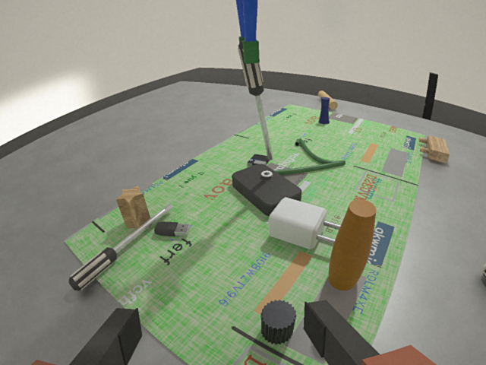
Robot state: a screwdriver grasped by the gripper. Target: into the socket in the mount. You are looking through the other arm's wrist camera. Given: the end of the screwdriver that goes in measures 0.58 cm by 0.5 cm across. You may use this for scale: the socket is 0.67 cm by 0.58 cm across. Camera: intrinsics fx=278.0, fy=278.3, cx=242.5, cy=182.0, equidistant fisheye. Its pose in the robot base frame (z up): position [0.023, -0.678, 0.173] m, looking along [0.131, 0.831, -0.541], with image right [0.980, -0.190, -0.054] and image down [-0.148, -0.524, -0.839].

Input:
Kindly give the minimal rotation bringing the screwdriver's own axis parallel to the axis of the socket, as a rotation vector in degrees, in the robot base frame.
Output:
[-9, 11, 0]
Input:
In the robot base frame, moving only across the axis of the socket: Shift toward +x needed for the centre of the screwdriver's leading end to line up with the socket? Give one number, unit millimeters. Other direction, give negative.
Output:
-5.0
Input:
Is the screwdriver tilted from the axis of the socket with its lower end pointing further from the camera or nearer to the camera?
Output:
Further
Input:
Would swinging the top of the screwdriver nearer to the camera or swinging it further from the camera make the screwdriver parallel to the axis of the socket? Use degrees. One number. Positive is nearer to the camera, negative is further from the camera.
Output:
-11
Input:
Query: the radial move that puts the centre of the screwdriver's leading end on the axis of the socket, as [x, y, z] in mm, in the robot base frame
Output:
[-5.0, -2.2, 0.0]
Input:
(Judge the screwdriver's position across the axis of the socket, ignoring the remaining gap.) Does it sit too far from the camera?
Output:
Yes.
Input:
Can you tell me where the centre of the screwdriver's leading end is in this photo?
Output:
(270, 158)
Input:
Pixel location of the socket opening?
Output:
(266, 173)
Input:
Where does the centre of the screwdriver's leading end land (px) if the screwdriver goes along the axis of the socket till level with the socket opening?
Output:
(270, 171)
